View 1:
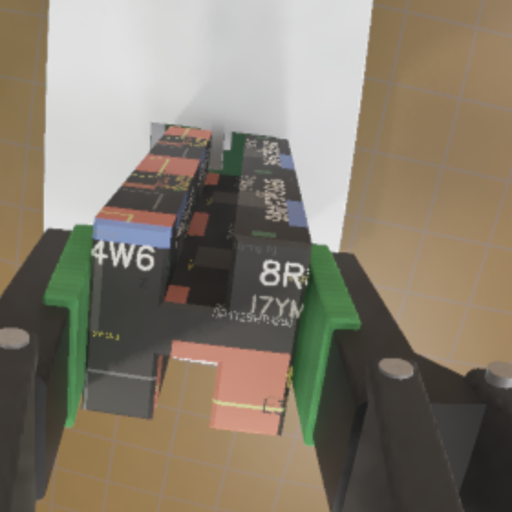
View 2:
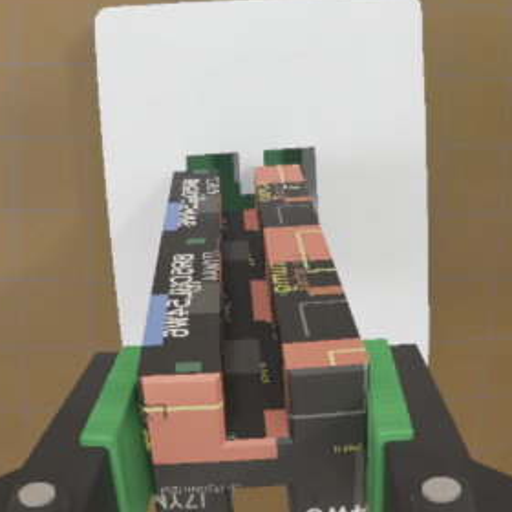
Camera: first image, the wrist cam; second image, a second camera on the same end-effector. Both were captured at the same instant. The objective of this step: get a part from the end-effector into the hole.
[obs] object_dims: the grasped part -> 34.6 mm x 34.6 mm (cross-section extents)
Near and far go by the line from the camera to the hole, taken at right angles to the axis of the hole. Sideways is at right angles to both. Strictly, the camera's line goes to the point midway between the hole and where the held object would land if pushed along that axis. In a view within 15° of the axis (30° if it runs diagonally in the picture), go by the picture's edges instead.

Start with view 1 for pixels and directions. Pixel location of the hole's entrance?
(207, 188)
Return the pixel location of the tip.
(223, 190)
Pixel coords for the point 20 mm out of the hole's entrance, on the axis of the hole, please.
(197, 212)
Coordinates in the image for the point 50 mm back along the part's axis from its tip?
(213, 235)
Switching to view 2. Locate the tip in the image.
(239, 225)
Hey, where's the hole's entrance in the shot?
(254, 215)
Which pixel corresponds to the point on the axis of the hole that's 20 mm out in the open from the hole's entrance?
(263, 230)
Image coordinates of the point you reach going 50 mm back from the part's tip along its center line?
(245, 303)
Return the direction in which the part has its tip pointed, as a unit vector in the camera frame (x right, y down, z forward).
[-0.09, -0.25, 0.96]
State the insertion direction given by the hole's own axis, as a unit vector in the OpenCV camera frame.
[-0.16, -0.12, 0.98]
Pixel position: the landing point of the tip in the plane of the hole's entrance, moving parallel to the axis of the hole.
(237, 222)
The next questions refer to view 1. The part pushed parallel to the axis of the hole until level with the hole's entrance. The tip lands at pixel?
(224, 185)
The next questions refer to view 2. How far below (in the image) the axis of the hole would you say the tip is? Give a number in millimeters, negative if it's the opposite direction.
2.0
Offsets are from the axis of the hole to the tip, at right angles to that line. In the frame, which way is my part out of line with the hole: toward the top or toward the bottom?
bottom
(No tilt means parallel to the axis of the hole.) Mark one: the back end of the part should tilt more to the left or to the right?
right
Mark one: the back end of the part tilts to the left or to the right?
left
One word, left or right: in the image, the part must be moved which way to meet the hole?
right
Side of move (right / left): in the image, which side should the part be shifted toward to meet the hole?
Right
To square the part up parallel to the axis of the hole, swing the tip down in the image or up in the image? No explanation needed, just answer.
down
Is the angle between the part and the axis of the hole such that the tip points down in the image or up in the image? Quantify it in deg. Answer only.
up, 7.5°
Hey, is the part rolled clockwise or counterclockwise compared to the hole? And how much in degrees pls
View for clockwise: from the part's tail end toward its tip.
clockwise, 0.3°
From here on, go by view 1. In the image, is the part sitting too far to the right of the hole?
Yes
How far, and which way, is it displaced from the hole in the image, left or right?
4.3 mm right
